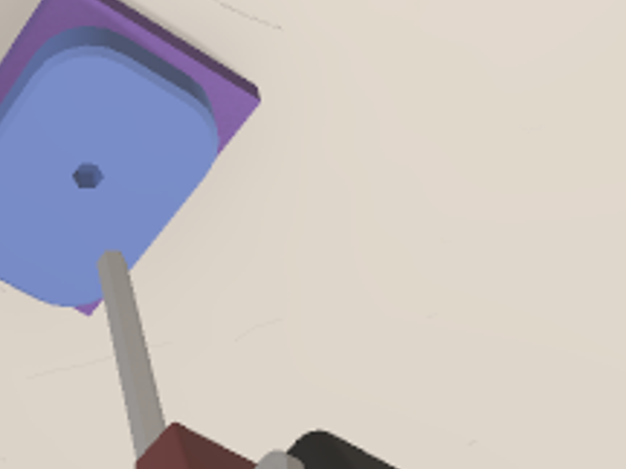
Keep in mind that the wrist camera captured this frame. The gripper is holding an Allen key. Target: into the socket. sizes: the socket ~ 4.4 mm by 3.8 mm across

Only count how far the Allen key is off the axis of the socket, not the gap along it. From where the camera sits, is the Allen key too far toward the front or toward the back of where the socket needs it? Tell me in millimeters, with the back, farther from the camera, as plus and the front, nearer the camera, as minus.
+2 mm
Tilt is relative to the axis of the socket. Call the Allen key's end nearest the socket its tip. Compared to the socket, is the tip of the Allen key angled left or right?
Left.
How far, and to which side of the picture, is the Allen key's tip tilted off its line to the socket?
4° to the left
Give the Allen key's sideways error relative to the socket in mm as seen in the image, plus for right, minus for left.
+2 mm
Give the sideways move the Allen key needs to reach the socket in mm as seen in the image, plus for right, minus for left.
-2 mm
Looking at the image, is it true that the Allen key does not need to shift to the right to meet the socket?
Yes
